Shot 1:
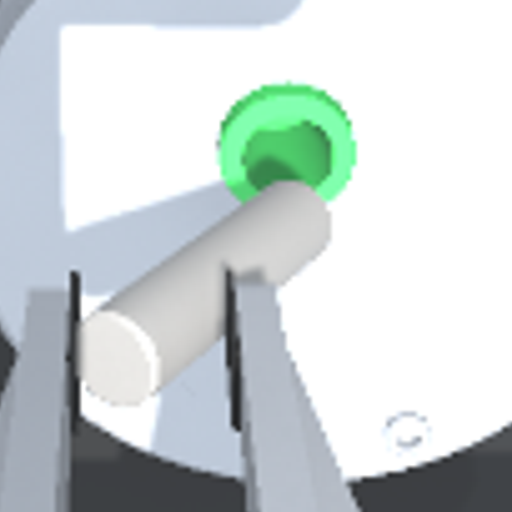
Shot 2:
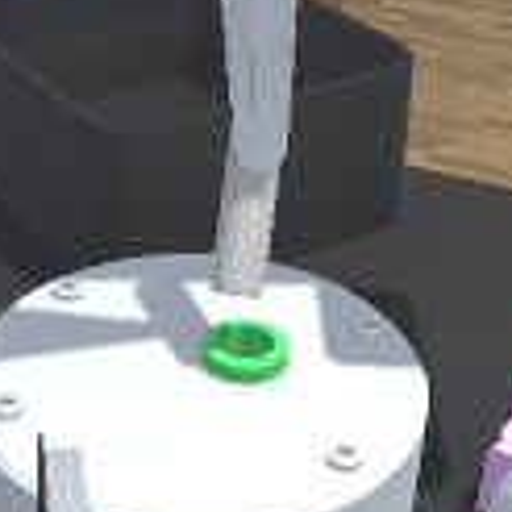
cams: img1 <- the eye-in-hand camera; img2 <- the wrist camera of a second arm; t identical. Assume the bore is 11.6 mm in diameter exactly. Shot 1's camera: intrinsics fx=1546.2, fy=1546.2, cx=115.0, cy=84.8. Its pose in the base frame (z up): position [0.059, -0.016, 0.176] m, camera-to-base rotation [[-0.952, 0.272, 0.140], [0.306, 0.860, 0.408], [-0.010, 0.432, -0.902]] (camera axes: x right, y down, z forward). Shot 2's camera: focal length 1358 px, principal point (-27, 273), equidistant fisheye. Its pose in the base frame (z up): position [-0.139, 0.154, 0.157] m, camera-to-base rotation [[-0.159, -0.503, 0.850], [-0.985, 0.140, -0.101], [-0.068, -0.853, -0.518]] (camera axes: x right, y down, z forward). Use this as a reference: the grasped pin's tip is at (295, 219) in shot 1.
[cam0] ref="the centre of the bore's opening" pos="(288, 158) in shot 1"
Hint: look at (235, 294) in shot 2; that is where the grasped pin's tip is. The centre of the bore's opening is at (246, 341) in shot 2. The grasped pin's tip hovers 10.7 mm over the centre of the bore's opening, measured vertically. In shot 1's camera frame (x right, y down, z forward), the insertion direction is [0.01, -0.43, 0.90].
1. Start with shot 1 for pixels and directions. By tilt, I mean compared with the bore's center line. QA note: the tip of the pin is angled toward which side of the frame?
Right

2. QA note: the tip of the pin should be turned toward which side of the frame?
Left
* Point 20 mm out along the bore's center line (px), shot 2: (250, 253)
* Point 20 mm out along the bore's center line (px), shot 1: (304, 242)
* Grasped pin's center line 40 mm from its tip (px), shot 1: (120, 354)
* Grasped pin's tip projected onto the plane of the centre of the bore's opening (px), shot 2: (233, 341)
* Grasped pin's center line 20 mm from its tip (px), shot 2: (249, 191)

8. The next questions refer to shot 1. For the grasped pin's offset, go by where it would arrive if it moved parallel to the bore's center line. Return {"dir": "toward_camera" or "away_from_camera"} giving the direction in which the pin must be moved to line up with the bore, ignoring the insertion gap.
{"dir": "toward_camera"}

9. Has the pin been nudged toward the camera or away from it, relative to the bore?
Away from it
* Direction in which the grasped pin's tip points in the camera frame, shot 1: [0.52, -0.26, 0.81]
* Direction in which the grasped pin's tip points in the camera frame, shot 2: [-0.13, 0.99, 0.03]
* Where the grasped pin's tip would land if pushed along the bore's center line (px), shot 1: (287, 175)

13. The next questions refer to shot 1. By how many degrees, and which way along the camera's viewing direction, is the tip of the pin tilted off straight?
15° away from the camera

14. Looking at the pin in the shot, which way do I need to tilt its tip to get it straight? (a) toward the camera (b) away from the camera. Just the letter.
a
